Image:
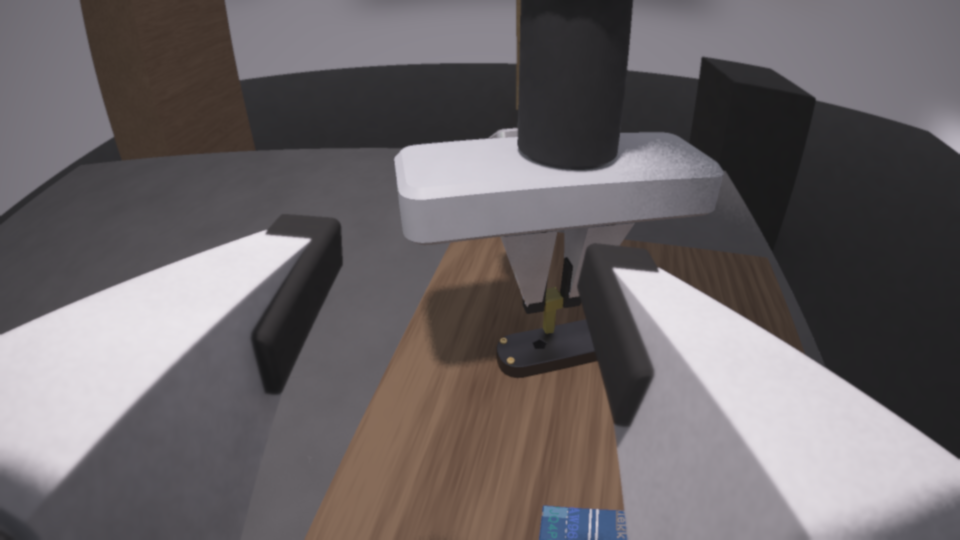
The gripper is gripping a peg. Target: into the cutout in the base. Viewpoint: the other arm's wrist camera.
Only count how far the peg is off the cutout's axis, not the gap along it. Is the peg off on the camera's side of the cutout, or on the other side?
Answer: the other side
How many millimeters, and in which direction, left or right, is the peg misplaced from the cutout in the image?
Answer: 4.9 mm, right
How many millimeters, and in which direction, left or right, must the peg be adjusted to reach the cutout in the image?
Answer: 4.9 mm, left
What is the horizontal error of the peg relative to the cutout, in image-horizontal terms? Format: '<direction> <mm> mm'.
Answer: right 4.9 mm
